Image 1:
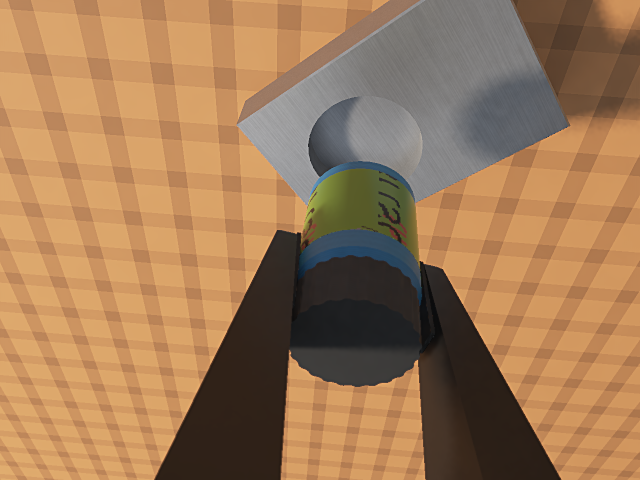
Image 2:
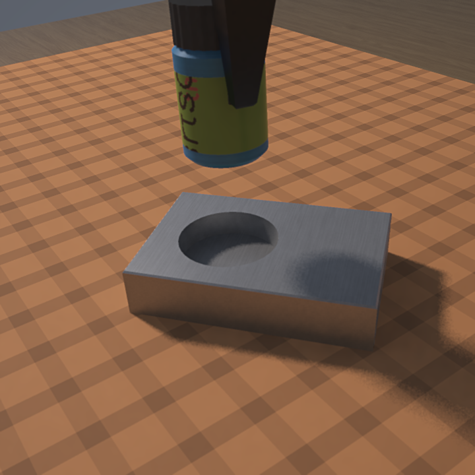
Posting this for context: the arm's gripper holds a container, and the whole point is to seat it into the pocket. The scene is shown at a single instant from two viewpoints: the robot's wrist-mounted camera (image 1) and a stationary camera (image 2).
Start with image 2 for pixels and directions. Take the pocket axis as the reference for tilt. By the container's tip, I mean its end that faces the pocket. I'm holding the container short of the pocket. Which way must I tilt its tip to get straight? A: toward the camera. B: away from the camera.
B
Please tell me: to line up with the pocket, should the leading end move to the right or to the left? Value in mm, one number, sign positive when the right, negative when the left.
-1.3
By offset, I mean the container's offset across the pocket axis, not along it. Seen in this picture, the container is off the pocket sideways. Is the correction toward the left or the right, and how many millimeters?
Toward the left, 1.3 mm
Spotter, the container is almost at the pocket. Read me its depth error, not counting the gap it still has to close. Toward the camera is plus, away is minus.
-2.2 mm
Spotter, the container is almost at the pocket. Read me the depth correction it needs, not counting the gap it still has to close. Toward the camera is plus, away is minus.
+2.2 mm
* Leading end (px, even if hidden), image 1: [361, 202]
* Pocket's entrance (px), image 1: [364, 149]
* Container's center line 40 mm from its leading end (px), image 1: [354, 313]
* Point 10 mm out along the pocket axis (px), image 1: [364, 166]
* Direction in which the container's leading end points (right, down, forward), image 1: [0.11, -0.64, 0.76]
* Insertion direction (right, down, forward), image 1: [0.07, -0.65, 0.76]
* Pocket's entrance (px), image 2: [228, 237]
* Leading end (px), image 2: [226, 153]
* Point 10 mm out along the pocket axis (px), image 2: [226, 213]
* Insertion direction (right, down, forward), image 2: [0.05, 0.84, 0.55]
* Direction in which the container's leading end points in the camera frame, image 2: [0.06, 0.85, 0.52]
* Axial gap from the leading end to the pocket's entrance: 31.8 mm
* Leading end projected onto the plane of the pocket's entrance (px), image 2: [231, 233]
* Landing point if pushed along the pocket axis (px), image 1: [361, 142]
